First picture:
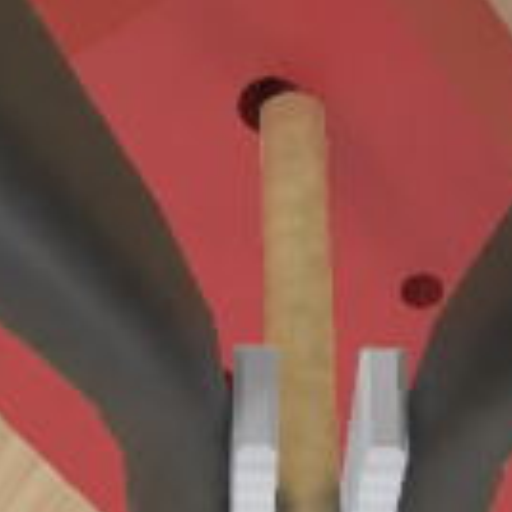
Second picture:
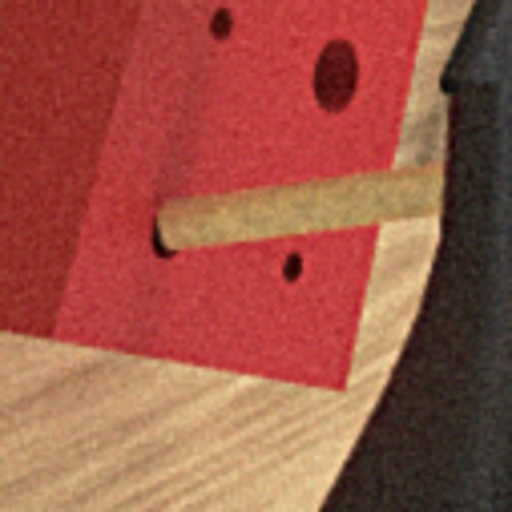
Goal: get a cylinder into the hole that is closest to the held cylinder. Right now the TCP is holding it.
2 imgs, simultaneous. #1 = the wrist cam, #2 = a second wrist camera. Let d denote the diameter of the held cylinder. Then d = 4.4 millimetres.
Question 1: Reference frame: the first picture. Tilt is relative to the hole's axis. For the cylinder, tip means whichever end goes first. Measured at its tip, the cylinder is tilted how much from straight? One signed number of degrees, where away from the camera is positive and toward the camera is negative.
-17°
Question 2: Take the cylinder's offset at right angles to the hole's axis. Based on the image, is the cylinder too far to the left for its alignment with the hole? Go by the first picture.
No
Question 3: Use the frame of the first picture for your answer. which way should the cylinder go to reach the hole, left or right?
left
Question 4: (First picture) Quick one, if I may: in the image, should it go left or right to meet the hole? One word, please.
left
